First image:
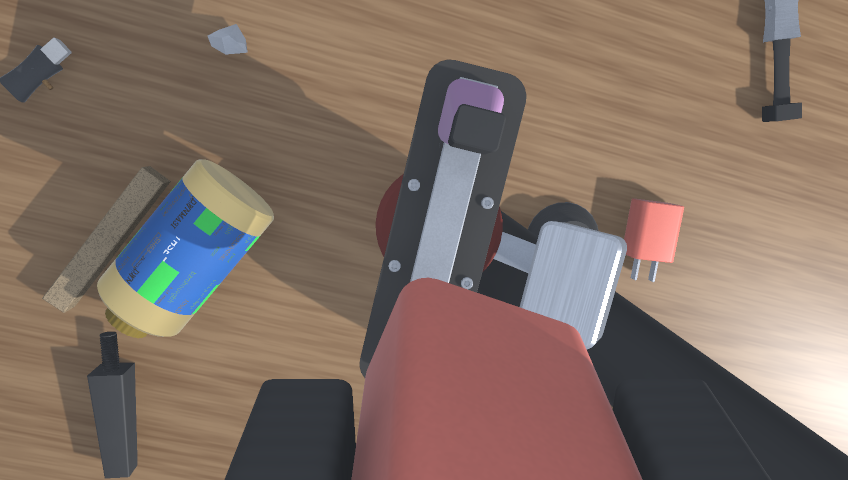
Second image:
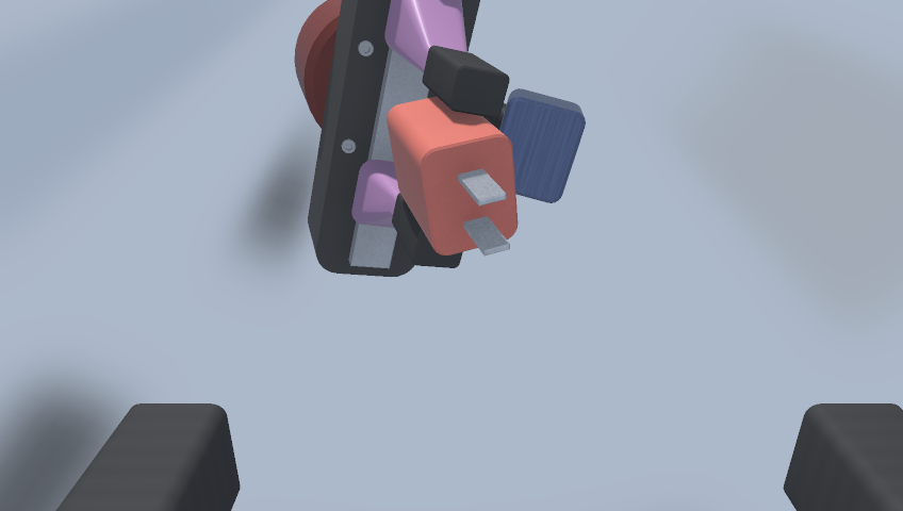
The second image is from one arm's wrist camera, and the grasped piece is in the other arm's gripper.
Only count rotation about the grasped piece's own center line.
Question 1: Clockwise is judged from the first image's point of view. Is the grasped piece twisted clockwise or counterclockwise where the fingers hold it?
Clockwise
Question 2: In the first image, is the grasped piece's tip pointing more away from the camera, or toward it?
Away
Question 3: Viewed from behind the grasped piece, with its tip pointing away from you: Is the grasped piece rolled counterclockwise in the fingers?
No
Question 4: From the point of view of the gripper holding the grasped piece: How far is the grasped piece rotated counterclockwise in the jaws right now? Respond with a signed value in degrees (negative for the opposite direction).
-21
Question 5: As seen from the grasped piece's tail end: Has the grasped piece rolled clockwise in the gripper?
Yes
